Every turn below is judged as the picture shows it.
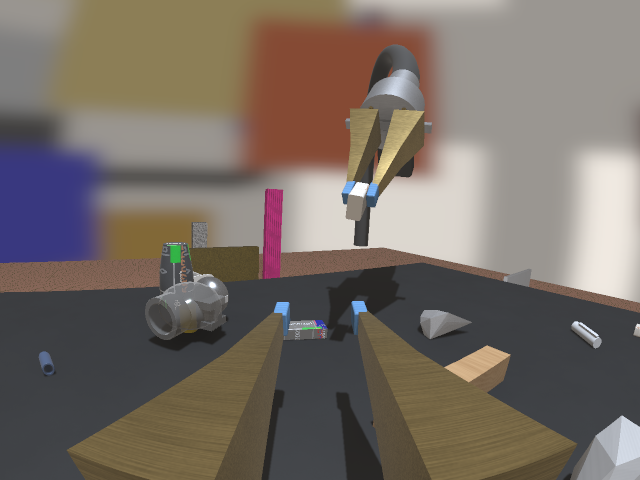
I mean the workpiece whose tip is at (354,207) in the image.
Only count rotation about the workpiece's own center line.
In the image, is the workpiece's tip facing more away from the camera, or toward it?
Toward
